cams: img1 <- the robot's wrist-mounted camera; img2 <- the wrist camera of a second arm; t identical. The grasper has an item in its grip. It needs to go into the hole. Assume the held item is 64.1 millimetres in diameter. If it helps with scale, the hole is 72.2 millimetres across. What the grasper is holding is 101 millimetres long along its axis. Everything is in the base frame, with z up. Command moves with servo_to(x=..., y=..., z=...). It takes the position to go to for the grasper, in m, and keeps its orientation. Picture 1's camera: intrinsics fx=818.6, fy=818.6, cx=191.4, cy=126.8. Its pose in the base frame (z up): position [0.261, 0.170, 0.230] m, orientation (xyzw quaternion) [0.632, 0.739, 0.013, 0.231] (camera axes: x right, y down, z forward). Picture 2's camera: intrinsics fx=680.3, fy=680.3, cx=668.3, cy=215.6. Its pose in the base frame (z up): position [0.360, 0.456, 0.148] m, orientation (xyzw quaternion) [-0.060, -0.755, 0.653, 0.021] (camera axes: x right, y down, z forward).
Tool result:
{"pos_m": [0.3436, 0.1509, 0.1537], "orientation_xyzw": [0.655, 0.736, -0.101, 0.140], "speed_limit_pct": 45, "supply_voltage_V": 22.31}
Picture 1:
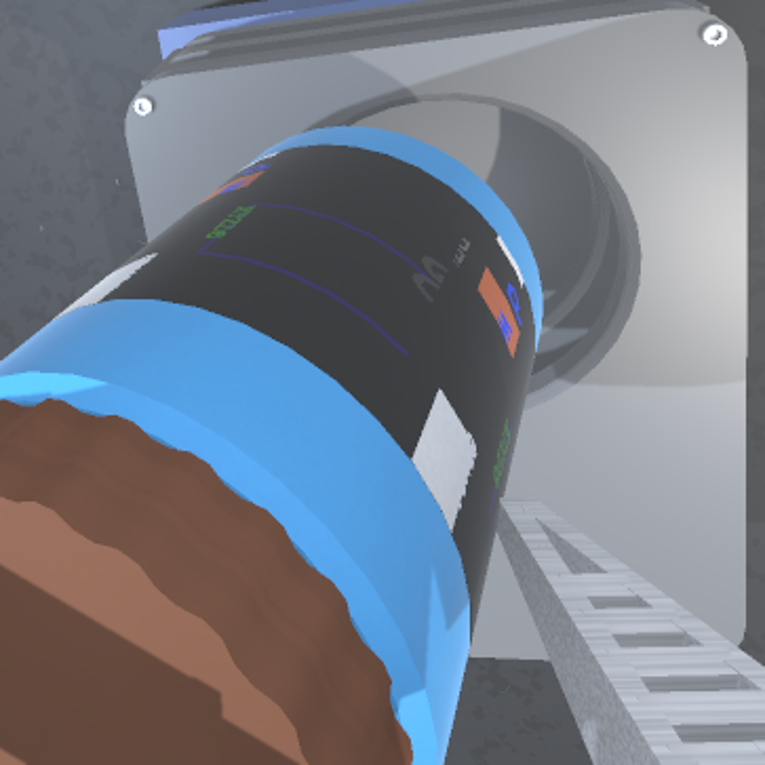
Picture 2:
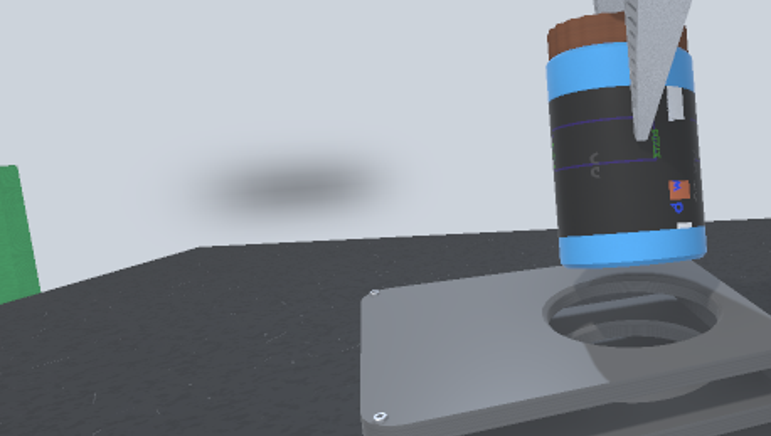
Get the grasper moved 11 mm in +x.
servo_to(x=0.3546, y=0.1509, z=0.1537)
